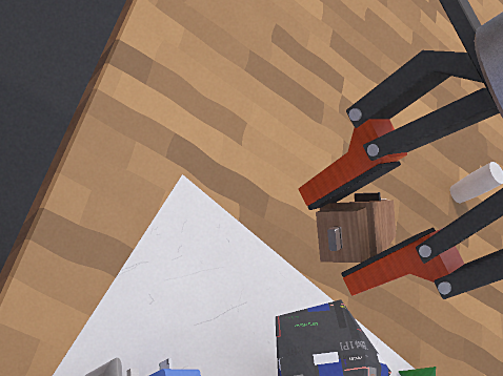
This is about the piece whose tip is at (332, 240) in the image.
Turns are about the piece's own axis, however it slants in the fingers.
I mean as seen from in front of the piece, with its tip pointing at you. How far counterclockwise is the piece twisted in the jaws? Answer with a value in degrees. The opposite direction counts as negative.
-26
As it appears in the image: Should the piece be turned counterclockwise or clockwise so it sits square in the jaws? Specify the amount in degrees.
26 degrees counterclockwise
